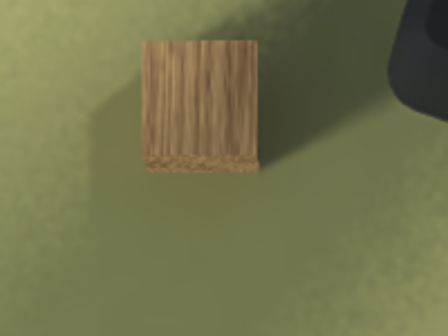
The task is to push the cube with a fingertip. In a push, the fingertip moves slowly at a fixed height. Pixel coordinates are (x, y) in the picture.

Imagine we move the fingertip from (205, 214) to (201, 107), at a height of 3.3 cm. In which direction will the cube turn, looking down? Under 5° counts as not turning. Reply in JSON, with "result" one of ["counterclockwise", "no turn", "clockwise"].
{"result": "no turn"}
